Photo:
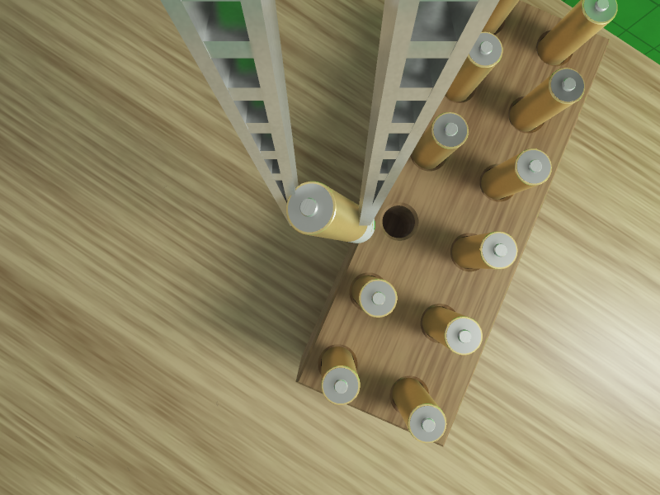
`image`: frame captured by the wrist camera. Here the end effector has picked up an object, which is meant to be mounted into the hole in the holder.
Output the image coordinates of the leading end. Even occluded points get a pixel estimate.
(357, 225)

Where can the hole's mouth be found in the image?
(399, 221)

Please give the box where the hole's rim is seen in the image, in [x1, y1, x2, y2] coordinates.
[382, 205, 415, 237]

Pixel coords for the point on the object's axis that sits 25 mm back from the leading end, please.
(338, 218)

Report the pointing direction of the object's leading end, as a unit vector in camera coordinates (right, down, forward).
[0.33, 0.03, 0.94]

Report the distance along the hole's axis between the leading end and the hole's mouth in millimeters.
Can't tell exactly when looking along the axis: probably 11 to 27 mm. A look from the side would settle it.

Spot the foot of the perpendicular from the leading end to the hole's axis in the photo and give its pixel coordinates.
(408, 216)

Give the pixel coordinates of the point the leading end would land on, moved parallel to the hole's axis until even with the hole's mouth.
(354, 229)

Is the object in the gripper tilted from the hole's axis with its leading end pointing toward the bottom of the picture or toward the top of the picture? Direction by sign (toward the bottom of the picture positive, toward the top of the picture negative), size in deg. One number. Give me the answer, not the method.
0

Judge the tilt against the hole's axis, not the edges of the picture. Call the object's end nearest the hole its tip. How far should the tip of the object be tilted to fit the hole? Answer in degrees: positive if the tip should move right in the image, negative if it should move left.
-20°

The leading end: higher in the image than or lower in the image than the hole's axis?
lower

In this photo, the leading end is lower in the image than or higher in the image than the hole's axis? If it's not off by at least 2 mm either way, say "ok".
lower

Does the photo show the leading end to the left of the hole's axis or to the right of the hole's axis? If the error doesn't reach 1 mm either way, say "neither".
left

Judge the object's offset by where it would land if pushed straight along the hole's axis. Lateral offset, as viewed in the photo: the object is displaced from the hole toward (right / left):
Left

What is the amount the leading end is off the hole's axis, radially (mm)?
21 mm
